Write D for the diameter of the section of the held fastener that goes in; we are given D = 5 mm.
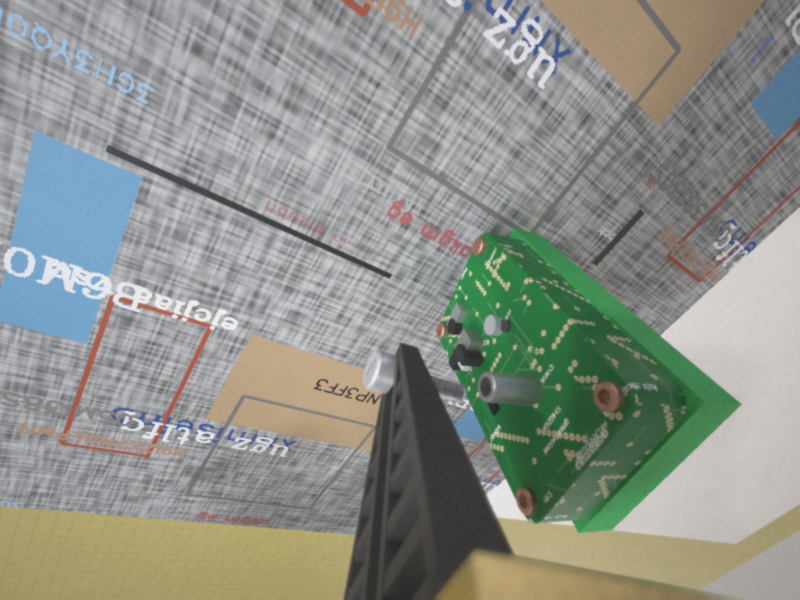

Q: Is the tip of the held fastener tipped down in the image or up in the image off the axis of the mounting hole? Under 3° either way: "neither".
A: Down
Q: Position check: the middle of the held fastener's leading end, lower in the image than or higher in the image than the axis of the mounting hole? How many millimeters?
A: 2.3 mm lower
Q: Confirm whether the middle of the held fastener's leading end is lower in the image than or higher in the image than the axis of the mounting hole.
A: Lower
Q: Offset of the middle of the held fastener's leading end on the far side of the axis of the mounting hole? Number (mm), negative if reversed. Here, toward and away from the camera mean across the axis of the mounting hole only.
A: -0.3
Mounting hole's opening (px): (485, 386)
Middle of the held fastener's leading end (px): (460, 394)
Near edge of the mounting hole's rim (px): (491, 386)
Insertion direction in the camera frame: [0.93, 0.13, 0.35]
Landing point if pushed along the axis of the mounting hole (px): (486, 395)
